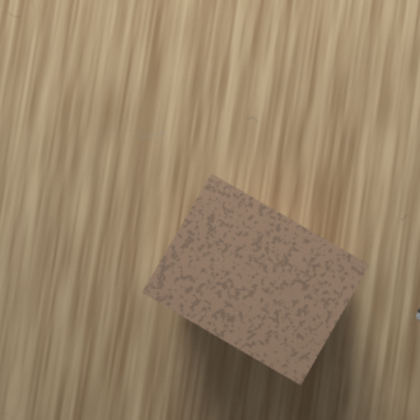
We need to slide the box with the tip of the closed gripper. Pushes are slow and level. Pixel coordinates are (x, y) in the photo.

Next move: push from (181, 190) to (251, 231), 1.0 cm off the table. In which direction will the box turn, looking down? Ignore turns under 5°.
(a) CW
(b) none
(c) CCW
a
